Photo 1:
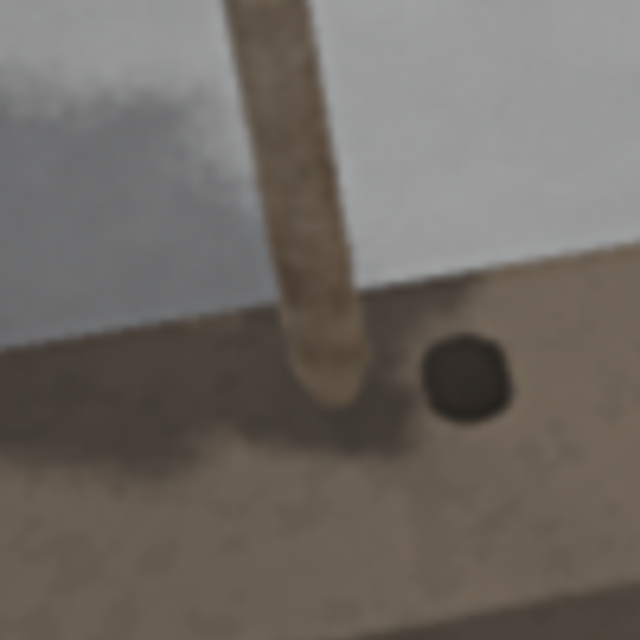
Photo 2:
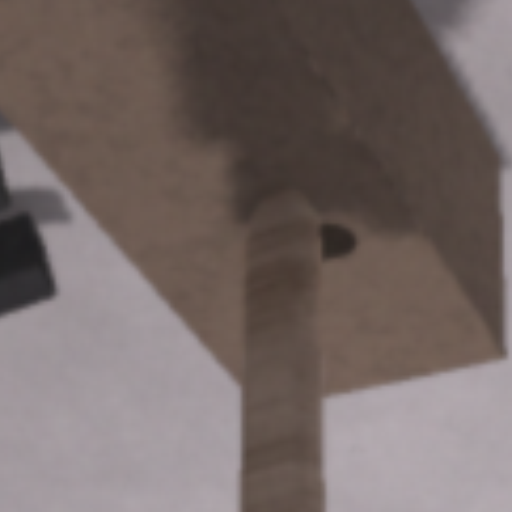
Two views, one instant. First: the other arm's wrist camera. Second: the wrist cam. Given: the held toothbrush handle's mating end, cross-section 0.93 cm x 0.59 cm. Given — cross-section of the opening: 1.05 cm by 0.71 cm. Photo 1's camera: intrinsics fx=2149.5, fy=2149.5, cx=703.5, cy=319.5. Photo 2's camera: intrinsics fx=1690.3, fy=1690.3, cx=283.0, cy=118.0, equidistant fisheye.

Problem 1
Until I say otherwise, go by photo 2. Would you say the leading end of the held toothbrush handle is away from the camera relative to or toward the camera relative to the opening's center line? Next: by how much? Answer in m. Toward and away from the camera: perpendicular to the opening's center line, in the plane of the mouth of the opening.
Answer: Toward, 0.0097 m

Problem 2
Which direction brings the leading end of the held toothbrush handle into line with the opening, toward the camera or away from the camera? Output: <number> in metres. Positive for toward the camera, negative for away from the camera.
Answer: -0.0097

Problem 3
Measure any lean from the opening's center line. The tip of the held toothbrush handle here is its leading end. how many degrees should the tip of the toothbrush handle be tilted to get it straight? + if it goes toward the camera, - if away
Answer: +2°

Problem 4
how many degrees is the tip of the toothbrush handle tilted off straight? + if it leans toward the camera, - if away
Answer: -2°

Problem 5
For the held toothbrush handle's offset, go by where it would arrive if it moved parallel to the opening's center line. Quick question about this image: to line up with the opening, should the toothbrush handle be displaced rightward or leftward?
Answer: It should be displaced rightward.

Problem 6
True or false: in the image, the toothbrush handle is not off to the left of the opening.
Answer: False

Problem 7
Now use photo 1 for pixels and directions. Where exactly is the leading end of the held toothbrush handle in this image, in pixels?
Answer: (333,384)

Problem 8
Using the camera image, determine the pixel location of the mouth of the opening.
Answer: (466,378)

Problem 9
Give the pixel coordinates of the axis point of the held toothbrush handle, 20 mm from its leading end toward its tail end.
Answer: (298,184)

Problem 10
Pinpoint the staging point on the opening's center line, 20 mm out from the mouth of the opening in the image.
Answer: (444,190)

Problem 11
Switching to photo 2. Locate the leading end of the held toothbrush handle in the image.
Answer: (282,201)

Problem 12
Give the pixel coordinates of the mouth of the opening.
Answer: (315,244)

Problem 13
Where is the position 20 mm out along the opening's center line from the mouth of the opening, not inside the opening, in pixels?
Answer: (307,379)

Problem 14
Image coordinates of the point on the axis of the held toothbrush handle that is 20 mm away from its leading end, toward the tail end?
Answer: (282,338)

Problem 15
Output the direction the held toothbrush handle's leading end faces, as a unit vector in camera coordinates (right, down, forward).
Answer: [0.00, -0.73, 0.68]

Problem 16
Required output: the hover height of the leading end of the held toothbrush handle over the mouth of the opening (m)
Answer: 0.0014 m

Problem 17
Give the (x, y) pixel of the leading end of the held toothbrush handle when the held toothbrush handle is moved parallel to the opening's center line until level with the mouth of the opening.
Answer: (283,192)

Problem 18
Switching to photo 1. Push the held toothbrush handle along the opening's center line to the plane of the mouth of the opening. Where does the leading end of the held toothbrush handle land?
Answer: (335,396)
